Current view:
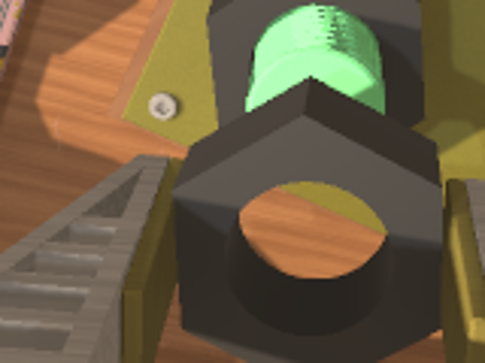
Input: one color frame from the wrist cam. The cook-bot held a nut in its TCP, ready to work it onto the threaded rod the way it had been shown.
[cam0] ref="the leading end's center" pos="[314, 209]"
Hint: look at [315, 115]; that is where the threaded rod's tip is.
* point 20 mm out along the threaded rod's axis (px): [314, 172]
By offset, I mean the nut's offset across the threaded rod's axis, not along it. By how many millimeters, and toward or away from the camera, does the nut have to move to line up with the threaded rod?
8 mm toward the camera.
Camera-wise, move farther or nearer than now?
Nearer
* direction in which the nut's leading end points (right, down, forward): [0.09, -0.35, 0.93]
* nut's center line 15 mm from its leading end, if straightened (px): [313, 260]
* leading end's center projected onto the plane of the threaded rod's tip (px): [315, 170]
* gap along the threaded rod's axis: 13 mm
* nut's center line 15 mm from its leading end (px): [308, 254]
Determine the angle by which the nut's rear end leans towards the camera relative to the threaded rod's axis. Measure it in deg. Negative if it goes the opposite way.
+3
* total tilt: 4°
